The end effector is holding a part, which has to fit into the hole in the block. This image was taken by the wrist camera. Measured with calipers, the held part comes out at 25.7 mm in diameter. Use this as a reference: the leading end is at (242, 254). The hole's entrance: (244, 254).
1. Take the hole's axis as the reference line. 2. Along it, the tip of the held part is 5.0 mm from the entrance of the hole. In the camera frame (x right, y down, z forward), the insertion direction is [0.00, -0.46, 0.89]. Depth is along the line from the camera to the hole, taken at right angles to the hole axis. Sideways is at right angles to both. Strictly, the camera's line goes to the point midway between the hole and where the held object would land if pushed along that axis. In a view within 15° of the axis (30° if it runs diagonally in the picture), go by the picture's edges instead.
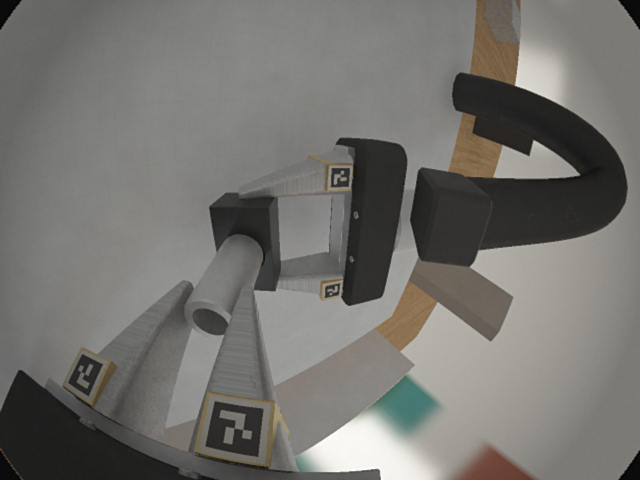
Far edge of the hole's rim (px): (237, 269)
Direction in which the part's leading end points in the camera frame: [-0.01, -0.48, 0.88]
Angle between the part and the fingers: 5 degrees
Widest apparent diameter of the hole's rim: 42 px
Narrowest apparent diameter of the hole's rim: 34 px
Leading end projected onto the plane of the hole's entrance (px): (244, 249)
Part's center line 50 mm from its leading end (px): (213, 315)

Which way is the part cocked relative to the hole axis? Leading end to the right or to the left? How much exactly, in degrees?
Left, 1 degree

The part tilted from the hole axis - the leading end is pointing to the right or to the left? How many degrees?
Left, 1 degree

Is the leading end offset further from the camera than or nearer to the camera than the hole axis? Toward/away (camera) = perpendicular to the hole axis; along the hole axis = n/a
Nearer

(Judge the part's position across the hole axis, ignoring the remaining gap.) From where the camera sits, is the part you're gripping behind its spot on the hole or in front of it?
In front
